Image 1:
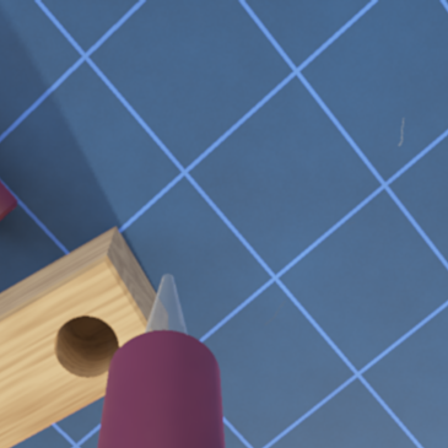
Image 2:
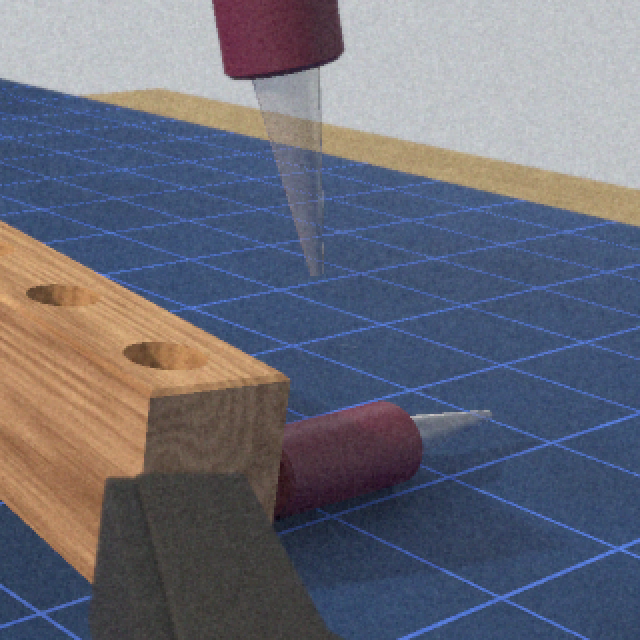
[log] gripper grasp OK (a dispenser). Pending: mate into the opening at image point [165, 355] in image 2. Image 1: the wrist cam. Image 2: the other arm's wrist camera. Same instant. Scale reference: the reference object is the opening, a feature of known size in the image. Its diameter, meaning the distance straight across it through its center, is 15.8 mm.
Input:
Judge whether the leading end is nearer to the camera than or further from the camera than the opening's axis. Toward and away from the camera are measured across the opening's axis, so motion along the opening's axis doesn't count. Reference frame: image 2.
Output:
nearer
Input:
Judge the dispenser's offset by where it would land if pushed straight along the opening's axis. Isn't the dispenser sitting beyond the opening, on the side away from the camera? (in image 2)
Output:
No
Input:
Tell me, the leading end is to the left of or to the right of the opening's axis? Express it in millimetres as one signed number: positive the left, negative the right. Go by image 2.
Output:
-24.3
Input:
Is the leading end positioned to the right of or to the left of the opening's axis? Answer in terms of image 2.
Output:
right
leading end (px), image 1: (167, 278)
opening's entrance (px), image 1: (86, 347)
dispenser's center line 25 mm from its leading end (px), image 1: (165, 342)
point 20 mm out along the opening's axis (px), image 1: (78, 374)
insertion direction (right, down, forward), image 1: [-0.03, -0.32, 0.95]
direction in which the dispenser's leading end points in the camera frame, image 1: [0.00, -0.56, 0.83]
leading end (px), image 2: (317, 273)
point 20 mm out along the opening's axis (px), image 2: (175, 253)
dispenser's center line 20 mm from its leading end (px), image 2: (298, 158)
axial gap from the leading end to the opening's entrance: 23.3 mm
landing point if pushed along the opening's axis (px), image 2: (300, 402)
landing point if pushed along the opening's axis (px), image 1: (166, 257)
